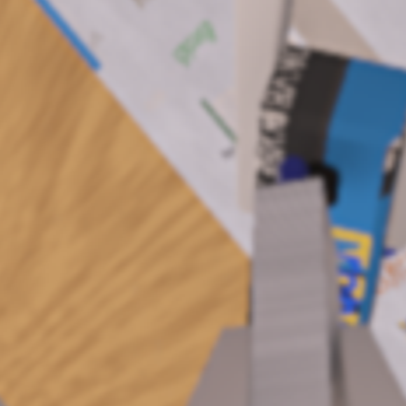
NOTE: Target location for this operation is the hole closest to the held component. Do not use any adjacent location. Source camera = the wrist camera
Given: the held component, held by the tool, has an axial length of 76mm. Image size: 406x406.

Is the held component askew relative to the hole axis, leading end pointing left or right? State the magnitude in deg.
Left, 13.4 degrees
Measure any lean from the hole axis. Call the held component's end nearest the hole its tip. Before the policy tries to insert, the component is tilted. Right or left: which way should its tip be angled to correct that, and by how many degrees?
Right, 13.4 degrees
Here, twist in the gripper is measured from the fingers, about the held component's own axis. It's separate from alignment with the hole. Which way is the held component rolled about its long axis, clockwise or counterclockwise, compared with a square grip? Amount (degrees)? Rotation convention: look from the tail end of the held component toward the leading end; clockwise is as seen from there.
Counterclockwise, 10.2 degrees
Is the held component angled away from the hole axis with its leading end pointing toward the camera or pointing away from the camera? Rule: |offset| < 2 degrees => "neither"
Away
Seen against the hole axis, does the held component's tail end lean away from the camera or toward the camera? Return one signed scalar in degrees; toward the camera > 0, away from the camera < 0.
10.4
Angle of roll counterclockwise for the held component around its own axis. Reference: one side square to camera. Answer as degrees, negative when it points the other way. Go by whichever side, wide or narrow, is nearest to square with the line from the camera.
10.0
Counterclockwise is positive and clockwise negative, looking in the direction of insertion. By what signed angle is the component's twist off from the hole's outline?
+15.5°
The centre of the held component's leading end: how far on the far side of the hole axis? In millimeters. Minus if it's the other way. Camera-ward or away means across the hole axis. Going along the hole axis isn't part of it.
-0.8
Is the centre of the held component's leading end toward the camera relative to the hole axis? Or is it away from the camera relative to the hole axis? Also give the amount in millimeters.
Toward, 0.8 mm
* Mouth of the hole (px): (320, 185)
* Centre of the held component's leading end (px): (295, 178)
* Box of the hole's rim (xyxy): [302, 161, 340, 208]
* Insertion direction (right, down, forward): [0.24, -0.67, 0.70]
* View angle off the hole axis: 50.7 degrees
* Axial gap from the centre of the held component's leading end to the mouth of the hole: 0.9 mm
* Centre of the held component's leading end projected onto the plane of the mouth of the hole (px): (296, 174)
